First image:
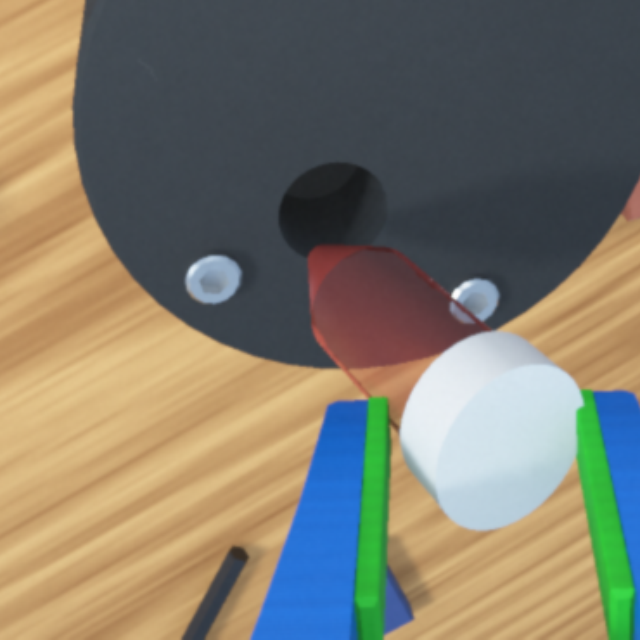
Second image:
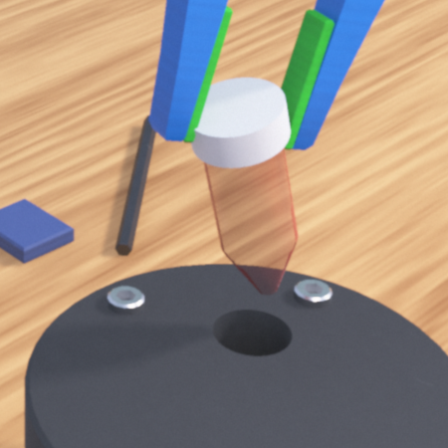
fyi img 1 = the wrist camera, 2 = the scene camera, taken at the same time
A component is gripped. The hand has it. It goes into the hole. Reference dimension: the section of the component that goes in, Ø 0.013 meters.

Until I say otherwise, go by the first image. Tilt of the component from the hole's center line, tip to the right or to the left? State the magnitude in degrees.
Left, 16°
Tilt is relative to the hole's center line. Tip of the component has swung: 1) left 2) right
1
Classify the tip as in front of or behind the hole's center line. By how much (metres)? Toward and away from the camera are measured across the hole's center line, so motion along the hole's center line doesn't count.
Behind, 0.0006 m
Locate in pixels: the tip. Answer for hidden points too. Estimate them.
(320, 257)
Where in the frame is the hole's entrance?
(333, 212)
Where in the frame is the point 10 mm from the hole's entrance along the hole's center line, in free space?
(348, 254)
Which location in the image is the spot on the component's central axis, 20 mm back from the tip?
(403, 339)
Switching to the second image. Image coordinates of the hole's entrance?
(252, 332)
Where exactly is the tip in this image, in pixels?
(268, 288)
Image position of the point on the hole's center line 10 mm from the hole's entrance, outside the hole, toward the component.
(257, 285)
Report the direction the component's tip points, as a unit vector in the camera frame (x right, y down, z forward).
[0.26, 0.76, 0.60]
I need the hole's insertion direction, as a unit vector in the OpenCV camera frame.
[0.02, 0.86, 0.51]
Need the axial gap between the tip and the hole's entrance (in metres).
0.0077 m
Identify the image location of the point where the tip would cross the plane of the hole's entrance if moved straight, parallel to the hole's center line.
(263, 324)
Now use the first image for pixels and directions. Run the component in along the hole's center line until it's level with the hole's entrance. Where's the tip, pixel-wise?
(310, 225)
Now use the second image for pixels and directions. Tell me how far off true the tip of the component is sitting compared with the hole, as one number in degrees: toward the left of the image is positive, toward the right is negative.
-12°
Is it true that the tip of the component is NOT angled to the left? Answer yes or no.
yes
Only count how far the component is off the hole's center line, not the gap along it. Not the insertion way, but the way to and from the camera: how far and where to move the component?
2.7 mm closer to the camera
